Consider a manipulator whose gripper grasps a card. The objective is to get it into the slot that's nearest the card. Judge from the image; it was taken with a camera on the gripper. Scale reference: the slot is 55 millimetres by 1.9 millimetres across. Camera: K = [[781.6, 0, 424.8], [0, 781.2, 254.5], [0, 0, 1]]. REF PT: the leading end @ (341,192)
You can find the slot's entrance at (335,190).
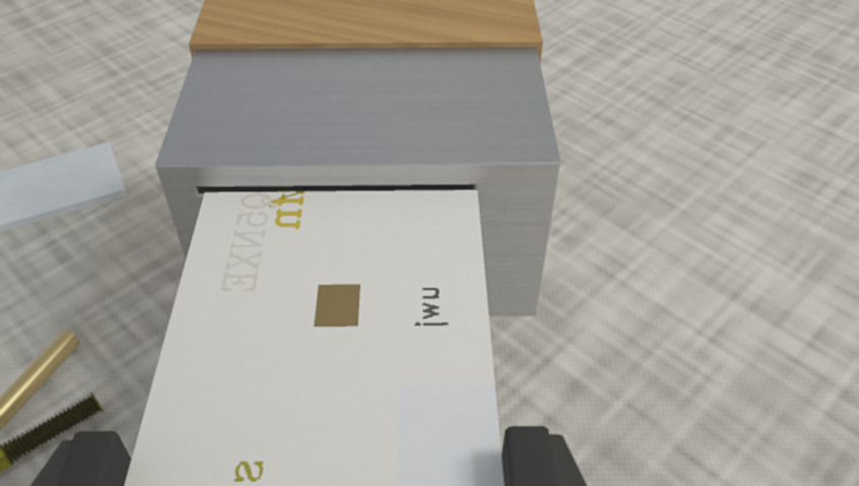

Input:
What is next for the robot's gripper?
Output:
Shift the card 1 mm left. Then slide it straight in.
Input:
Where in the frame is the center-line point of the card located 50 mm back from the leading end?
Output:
(321,407)
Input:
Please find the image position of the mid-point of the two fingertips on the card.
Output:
(316,451)
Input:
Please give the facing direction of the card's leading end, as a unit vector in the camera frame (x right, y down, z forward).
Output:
[-0.01, -0.72, 0.69]
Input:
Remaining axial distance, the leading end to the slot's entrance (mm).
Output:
0 mm
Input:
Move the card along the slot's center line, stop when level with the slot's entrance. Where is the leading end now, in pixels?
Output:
(341,192)
